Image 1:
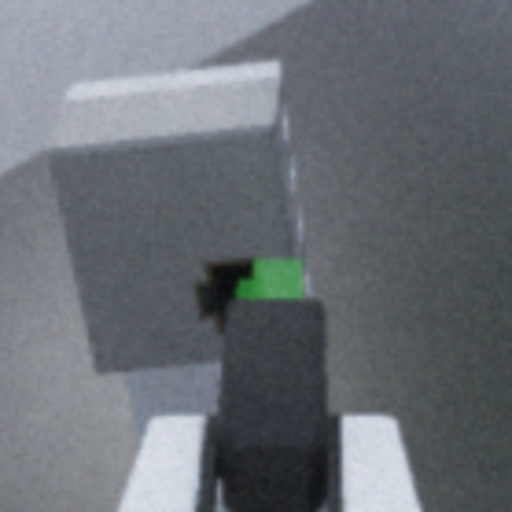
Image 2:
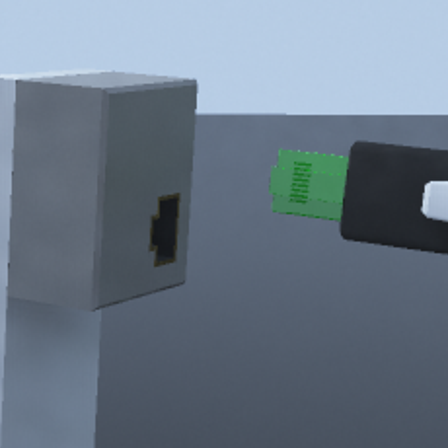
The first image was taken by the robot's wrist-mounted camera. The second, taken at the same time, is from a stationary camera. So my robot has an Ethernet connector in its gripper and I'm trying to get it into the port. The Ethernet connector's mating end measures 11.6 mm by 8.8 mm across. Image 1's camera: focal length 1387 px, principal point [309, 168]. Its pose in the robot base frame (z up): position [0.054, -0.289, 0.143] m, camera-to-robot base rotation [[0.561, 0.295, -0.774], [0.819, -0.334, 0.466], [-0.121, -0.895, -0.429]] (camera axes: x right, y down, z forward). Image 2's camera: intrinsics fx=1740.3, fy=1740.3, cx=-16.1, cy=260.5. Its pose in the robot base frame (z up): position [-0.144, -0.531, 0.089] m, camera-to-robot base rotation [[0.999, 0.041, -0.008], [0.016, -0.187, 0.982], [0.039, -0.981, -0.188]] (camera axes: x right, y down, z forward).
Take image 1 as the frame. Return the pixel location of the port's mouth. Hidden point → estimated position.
[237, 296]
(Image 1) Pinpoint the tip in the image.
[279, 295]
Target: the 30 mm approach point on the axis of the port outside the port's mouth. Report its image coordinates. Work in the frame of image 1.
[226, 410]
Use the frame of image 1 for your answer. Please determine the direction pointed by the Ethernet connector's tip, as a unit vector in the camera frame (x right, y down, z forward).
[0.00, -0.43, 0.90]
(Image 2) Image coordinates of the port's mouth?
[167, 229]
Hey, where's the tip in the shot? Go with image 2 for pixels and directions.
[282, 180]
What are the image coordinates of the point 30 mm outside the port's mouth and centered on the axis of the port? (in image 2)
[312, 251]
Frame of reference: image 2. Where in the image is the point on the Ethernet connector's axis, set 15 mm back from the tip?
[357, 190]
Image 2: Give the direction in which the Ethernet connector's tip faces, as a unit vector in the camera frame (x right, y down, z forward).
[-0.82, -0.14, 0.56]
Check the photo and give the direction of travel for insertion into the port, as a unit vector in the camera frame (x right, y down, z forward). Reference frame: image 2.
[-0.82, -0.14, 0.56]
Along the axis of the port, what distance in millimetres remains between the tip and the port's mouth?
19 mm
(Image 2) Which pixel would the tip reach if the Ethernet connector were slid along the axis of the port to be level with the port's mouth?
[191, 169]
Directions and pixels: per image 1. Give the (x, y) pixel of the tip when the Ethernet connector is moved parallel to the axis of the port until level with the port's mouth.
[281, 230]
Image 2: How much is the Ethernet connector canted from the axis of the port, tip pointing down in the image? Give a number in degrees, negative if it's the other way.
0
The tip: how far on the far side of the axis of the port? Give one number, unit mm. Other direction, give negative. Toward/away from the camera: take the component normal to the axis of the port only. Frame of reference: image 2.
6
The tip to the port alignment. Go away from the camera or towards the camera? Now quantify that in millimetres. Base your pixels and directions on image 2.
towards, 6 mm
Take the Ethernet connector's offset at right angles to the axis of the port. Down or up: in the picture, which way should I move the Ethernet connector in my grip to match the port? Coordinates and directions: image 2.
down
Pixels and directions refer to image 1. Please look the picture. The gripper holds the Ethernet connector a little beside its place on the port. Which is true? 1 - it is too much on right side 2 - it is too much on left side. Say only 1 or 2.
1
